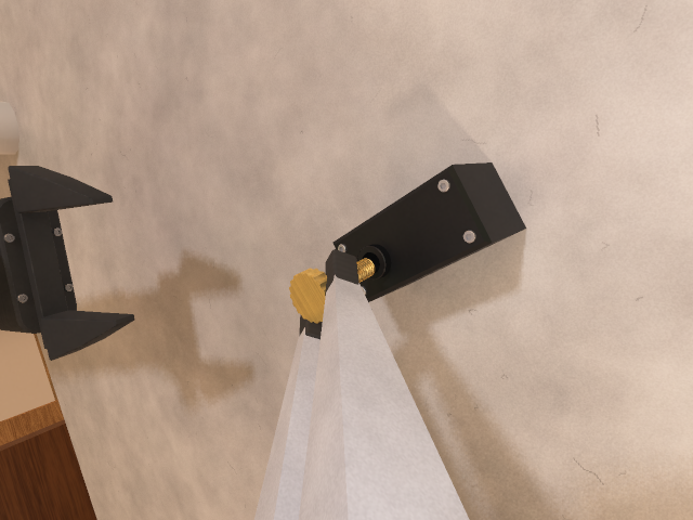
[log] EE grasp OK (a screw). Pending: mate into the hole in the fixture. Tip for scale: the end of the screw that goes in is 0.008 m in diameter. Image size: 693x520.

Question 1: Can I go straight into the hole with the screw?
No. Tilt the screw's back end 6 degrees up in the image and 4 degrees towards the camera, pivoting on its tip. Shift the screw 0.12 cm up in the image and 0.05 cm towards the camera. Then push it straight in.
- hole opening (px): (370, 263)
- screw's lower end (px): (367, 267)
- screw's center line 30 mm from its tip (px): (318, 293)
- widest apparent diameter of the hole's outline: 22 px
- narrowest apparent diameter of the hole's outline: 17 px
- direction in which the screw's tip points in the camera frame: [0.63, -0.30, 0.71]
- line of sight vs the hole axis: 37 degrees
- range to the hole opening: 18.4 cm
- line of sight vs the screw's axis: 43 degrees
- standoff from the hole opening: 0.20 cm
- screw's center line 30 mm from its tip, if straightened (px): (319, 283)
